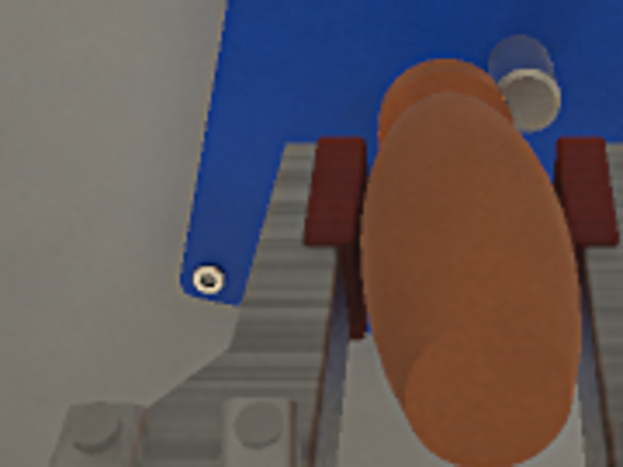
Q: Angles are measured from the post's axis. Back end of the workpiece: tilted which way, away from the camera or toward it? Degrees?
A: Toward the camera, 4.4°

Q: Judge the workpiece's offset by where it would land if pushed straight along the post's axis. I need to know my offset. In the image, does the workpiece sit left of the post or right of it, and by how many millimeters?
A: Left of it, 13 mm

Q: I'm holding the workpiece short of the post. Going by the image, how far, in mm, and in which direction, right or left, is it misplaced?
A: 13 mm, left

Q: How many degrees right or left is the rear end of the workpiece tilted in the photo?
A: 3.4° right.
